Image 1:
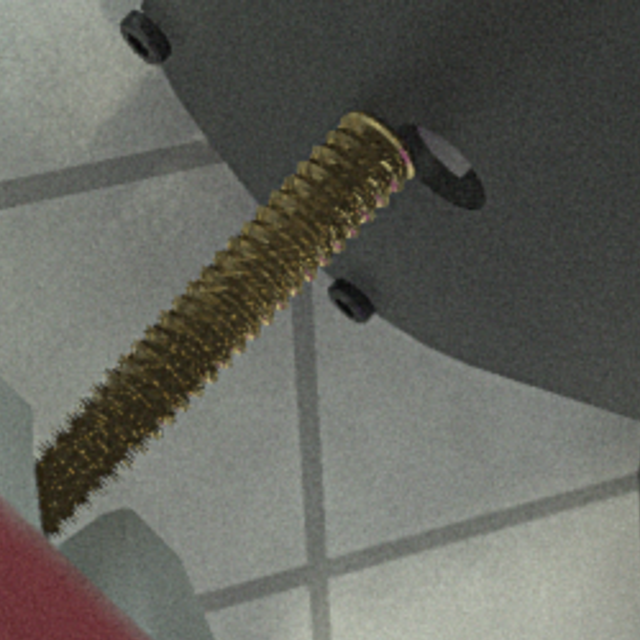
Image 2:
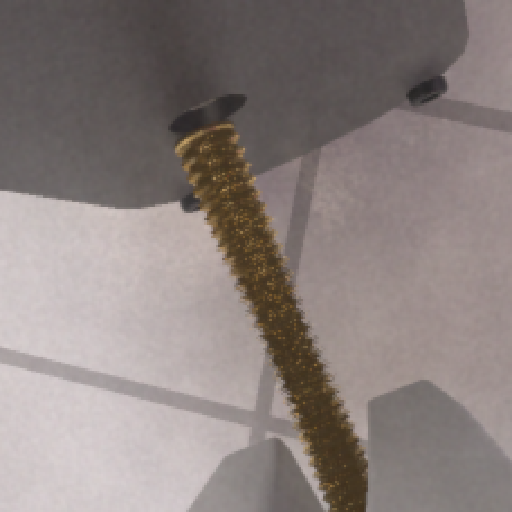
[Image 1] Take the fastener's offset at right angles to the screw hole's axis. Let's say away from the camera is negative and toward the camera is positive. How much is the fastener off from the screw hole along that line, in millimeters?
-2.7 mm
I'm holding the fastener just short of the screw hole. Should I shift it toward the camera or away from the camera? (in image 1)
I should shift it toward the camera.
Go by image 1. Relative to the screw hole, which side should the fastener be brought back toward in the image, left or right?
Right
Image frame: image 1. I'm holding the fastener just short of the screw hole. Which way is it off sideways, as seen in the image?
Left.
